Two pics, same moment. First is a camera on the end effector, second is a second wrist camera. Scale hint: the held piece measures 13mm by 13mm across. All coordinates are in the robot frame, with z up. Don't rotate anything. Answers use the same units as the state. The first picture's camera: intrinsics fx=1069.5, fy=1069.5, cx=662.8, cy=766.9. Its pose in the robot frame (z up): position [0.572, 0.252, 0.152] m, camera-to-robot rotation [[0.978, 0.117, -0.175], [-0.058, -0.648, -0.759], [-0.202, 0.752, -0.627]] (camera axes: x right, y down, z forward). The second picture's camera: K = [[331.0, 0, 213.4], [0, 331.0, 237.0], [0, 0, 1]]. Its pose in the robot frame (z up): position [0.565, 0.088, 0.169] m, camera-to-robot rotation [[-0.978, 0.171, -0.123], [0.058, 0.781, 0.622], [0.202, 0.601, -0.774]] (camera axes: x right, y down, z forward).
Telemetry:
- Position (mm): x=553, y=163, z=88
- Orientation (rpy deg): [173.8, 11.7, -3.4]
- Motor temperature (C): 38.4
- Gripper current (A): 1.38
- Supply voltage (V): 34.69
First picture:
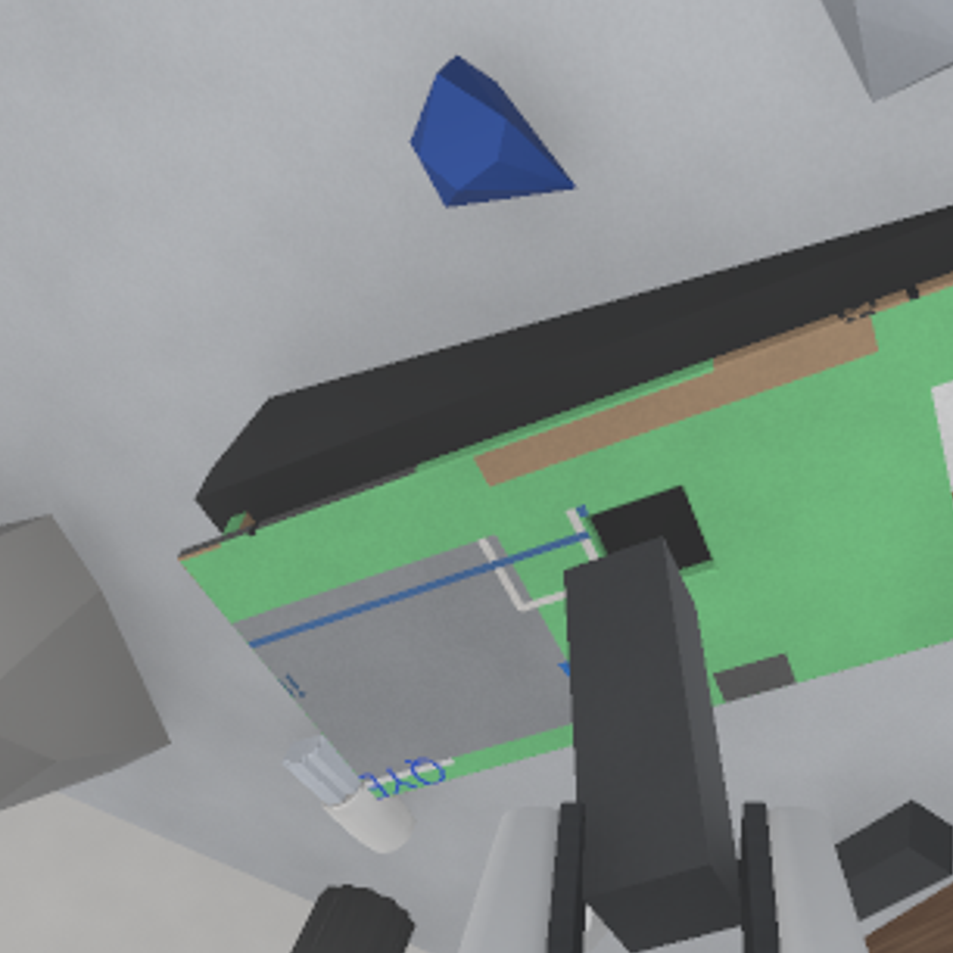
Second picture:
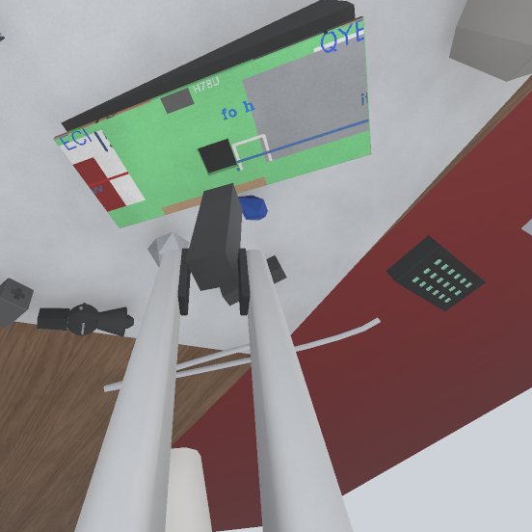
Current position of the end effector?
x=553, y=163, z=88
